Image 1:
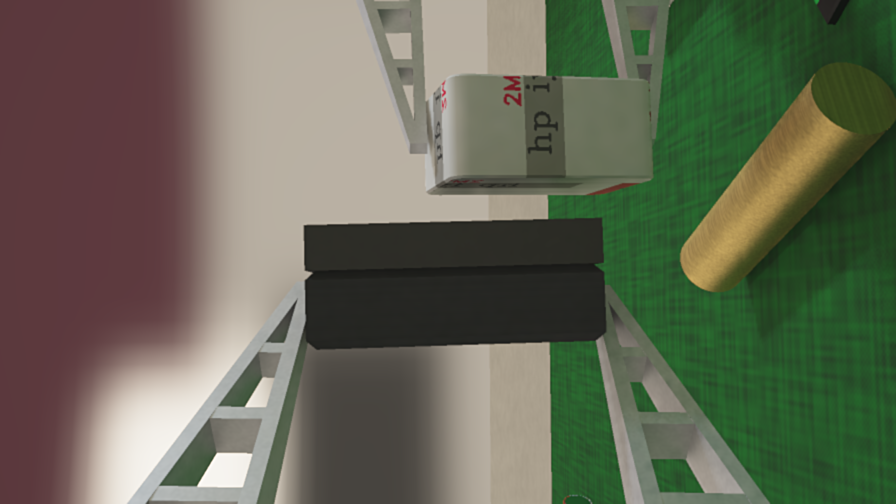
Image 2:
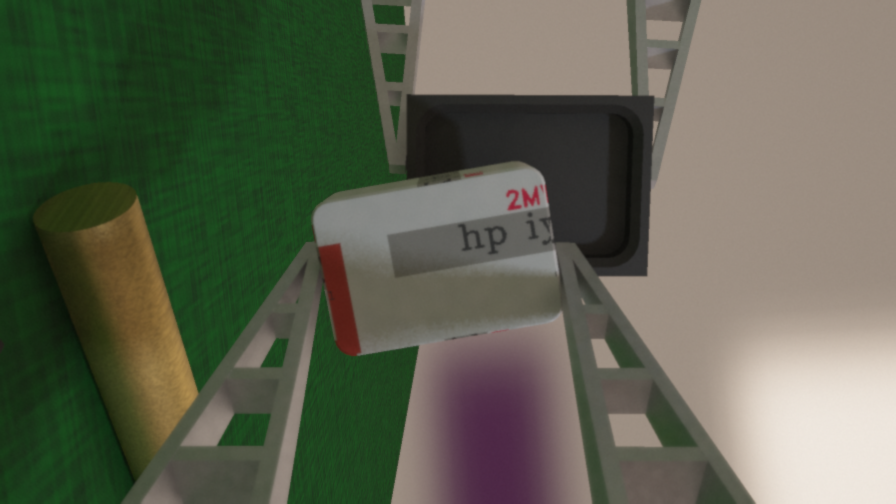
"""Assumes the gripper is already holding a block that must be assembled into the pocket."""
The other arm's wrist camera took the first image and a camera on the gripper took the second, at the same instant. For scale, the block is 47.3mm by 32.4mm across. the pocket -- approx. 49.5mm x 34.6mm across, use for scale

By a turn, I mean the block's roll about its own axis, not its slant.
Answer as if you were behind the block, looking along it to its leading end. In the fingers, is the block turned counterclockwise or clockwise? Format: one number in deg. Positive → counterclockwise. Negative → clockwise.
+10
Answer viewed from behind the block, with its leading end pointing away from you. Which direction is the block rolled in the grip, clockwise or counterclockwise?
Counterclockwise
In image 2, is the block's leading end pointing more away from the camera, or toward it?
Away
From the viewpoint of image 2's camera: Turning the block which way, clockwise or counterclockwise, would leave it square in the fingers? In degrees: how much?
Clockwise, 10°
